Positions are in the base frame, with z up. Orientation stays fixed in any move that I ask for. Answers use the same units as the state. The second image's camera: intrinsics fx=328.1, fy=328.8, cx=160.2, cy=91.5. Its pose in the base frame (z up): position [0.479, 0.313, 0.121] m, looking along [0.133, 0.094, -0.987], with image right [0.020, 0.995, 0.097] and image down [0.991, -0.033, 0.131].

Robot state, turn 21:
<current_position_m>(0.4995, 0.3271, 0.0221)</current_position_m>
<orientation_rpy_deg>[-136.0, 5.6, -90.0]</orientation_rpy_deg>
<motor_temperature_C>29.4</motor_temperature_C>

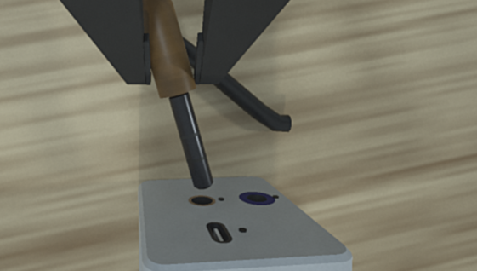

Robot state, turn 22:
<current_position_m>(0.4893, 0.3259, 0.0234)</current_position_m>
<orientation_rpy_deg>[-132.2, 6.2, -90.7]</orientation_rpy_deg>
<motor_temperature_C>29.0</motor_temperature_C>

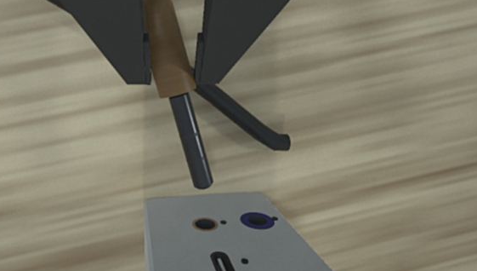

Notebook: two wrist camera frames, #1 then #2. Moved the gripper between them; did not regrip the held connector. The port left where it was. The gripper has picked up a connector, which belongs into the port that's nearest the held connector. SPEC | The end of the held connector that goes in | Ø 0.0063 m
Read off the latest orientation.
[-132.2, 6.2, -90.7]
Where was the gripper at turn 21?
(0.4995, 0.3271, 0.0221)
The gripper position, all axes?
(0.4893, 0.3259, 0.0234)
